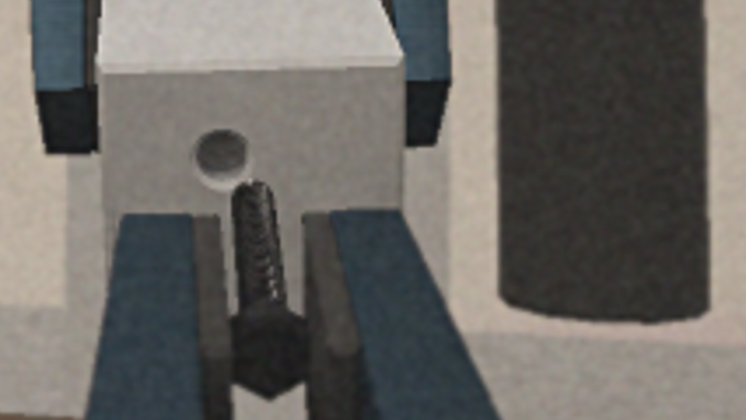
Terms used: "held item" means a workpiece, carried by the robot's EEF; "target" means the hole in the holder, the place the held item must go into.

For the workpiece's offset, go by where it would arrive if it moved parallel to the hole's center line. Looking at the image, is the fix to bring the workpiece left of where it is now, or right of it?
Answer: The fix is to bring it left.
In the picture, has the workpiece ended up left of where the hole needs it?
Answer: No
